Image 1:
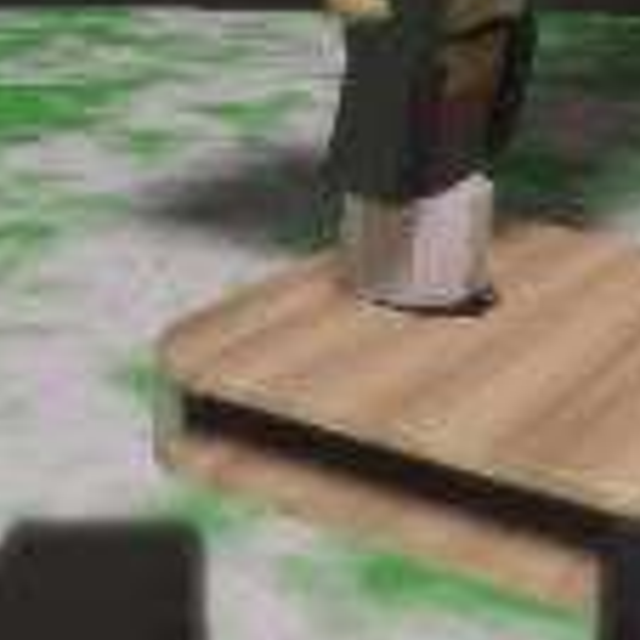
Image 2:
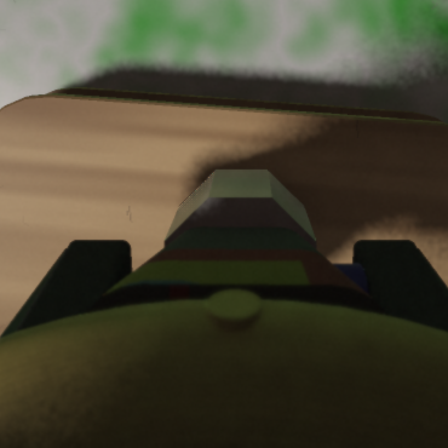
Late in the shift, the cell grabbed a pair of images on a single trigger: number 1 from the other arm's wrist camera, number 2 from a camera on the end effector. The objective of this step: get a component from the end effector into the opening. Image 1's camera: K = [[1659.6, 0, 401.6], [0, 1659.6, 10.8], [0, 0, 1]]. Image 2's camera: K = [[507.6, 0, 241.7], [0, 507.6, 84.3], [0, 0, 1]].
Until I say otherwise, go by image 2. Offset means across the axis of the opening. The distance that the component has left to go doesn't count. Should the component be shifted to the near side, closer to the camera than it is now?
No
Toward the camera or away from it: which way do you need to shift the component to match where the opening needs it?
Away
